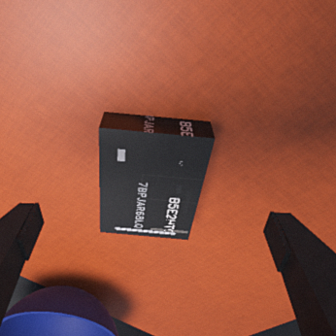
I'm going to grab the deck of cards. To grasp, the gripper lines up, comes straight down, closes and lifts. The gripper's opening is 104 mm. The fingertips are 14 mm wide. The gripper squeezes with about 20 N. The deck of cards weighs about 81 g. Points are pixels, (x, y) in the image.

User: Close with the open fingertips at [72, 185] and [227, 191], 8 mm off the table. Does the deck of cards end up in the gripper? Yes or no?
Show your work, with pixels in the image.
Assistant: Way in: clear.
The fingers overlap it by 10 mm from their tips.
Width at the pads: 64 mm
Once gripped, the pads press on it about 5° from head-on.
Weight: about 81 g
Center of mass: [150, 181], 8 mm horizontally from the middle of where it's gripped
The pads can hold that.
Answer: Yes
